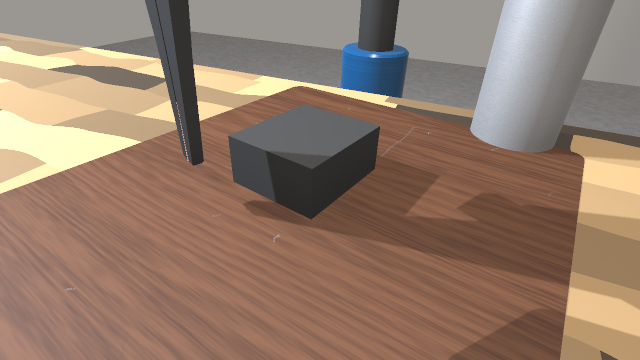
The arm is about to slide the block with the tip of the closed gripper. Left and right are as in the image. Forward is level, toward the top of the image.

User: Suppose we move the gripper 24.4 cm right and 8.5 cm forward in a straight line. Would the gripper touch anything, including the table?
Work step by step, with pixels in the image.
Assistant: Path of the gripper's tip: (194, 160) to (556, 114)
Height above the table: 2.5 cm to 2.5 cm
After 2.4 cm, a finger hits the block at (237, 139).
Answer: Yes
